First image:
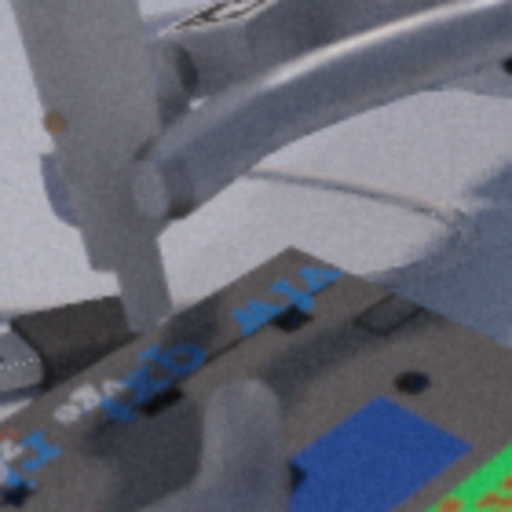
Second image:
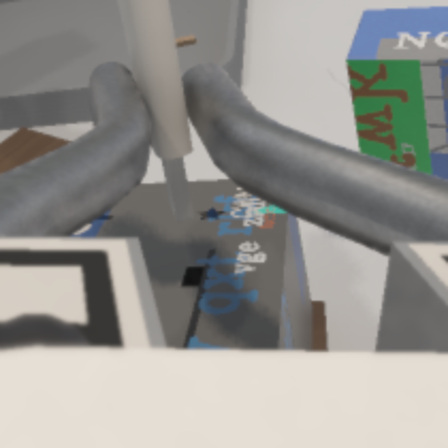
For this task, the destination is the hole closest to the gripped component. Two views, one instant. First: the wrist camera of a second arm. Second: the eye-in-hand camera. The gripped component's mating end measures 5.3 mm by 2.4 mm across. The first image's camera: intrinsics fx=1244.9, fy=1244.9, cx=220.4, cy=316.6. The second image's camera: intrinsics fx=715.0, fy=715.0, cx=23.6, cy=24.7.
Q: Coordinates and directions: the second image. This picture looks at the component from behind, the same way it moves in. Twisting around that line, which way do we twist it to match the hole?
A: Clockwise.
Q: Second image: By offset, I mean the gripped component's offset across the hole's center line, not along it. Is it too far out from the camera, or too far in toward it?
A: Too far in toward the camera, 1.5 mm.
